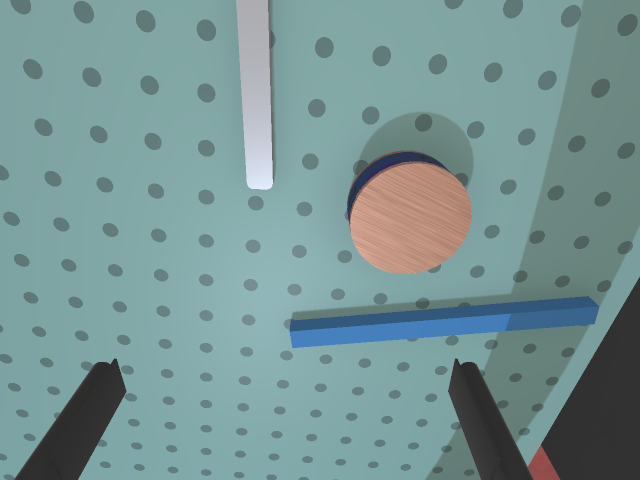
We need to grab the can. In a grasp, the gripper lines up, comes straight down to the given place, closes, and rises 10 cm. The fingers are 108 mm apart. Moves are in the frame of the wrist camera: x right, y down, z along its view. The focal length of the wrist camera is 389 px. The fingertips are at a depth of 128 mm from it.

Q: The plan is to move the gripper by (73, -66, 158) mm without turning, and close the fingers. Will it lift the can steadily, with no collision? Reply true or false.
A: true
